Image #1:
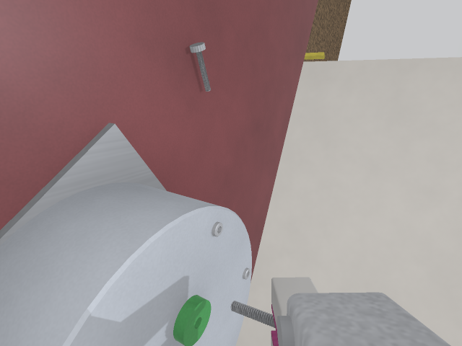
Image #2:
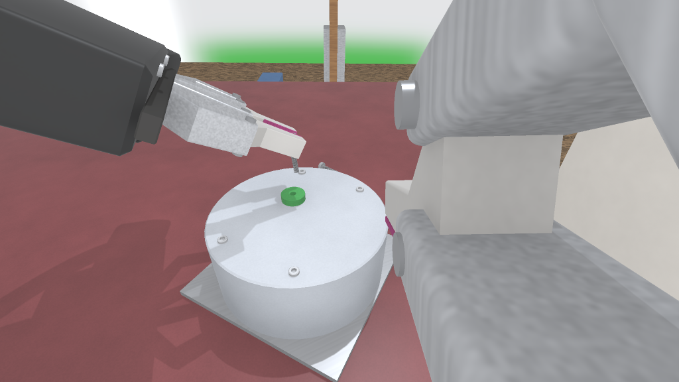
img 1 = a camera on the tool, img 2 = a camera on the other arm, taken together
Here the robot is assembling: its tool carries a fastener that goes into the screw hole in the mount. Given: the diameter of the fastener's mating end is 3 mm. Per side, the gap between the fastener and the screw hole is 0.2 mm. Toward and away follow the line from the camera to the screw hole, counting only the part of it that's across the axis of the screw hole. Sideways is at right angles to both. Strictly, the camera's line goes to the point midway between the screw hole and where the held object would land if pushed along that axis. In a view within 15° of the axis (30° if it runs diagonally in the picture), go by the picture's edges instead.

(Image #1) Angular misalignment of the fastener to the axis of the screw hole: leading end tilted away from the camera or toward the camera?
Away
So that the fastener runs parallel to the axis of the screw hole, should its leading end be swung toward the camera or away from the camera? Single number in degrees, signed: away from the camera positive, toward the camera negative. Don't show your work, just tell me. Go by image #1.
-9.8
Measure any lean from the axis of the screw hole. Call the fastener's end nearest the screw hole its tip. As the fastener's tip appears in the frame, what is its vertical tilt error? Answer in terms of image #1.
Tip tilted down
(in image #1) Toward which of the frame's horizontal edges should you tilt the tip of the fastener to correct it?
Toward the top edge
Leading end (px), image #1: (233, 305)
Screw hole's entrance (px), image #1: (198, 322)
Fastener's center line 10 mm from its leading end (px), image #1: (262, 317)
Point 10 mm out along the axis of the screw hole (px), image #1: (225, 338)
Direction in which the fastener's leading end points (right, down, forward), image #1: [-0.82, -0.03, 0.58]
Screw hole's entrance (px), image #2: (293, 193)
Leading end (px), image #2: (296, 172)
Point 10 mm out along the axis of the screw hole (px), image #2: (291, 178)
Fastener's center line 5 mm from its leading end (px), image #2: (295, 164)
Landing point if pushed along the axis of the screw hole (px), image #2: (297, 185)
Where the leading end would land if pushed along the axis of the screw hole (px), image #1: (208, 293)
